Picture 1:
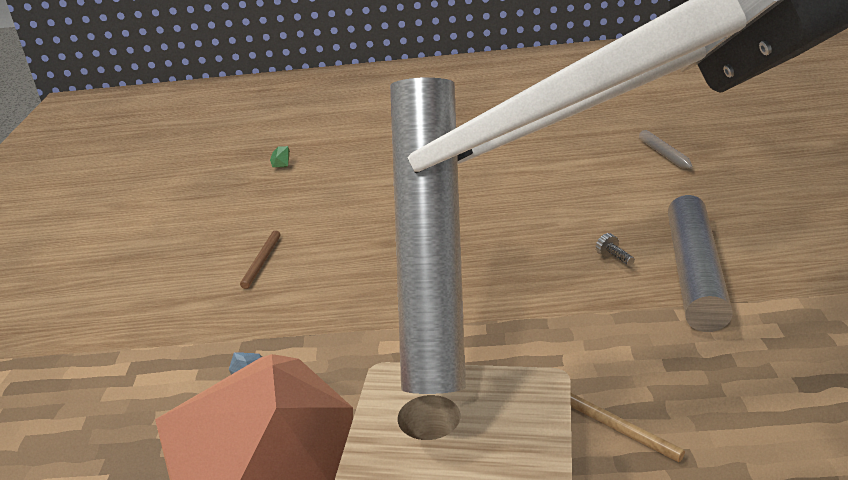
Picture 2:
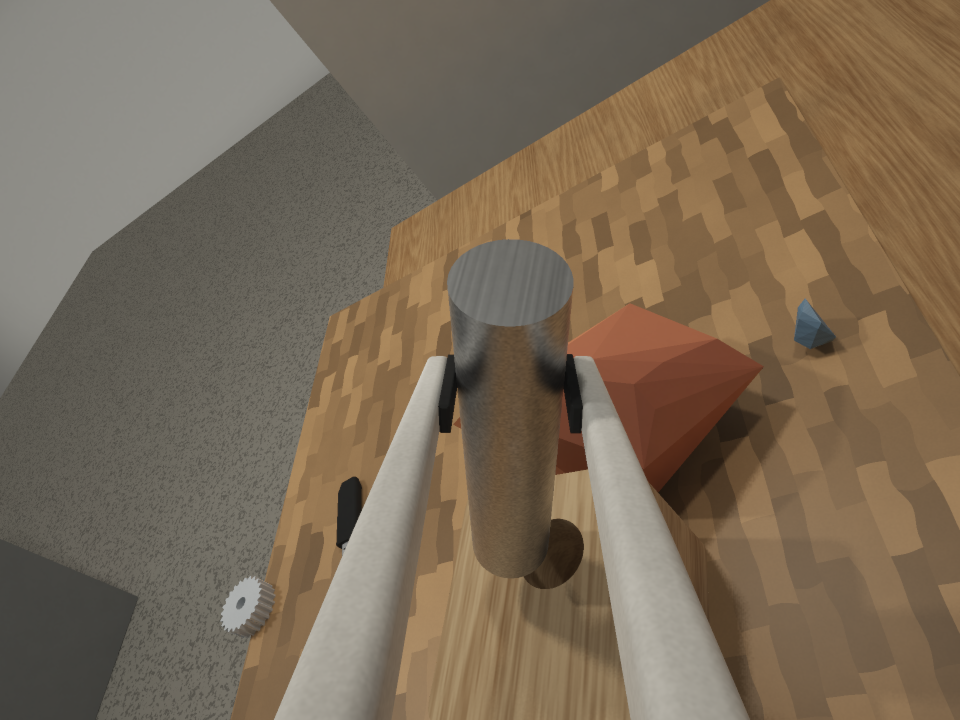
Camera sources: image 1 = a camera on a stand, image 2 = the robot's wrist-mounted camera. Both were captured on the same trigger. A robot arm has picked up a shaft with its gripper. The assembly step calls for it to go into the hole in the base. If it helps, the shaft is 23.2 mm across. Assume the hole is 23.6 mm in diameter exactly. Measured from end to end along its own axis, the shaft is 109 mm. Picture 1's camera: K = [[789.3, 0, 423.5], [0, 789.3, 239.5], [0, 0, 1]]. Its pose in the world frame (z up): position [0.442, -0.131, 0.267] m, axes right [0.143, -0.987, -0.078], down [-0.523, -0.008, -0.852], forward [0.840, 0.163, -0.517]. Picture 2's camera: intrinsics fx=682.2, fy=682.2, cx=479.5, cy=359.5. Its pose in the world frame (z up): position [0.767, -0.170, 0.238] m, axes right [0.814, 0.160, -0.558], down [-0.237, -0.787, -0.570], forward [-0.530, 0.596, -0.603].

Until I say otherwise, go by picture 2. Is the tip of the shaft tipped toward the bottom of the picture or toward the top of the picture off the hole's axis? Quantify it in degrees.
down, 21°
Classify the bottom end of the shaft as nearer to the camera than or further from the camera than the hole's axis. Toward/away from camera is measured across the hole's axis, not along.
further
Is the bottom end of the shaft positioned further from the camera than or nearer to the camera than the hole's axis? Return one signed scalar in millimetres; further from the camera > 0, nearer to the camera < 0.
+0.9
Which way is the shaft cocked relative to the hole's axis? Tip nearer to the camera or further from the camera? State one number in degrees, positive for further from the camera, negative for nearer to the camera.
+25
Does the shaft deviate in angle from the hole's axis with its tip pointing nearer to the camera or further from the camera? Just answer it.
further
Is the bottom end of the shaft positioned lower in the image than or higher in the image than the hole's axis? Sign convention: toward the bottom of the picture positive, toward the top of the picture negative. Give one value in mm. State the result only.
+5.0
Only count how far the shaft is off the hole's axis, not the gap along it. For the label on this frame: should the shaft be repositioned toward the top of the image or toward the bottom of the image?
Top
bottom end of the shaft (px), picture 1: (433, 387)
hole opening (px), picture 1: (428, 416)
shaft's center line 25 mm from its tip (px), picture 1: (430, 317)
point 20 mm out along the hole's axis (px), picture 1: (424, 375)
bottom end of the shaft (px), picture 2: (510, 541)
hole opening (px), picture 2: (550, 552)
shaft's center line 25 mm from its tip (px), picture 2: (510, 501)
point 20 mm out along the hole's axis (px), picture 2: (518, 526)
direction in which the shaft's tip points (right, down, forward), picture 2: [0.03, 0.64, 0.76]
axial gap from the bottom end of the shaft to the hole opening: 17.7 mm
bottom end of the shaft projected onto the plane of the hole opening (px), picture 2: (539, 564)
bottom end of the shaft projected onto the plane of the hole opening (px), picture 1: (436, 424)
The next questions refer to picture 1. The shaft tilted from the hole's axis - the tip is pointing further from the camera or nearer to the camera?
nearer
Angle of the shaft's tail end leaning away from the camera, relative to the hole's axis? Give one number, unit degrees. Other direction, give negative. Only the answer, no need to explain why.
+32
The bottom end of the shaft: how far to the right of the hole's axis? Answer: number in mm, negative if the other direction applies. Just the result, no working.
+2.7
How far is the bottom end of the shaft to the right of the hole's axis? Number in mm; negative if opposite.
+2.7
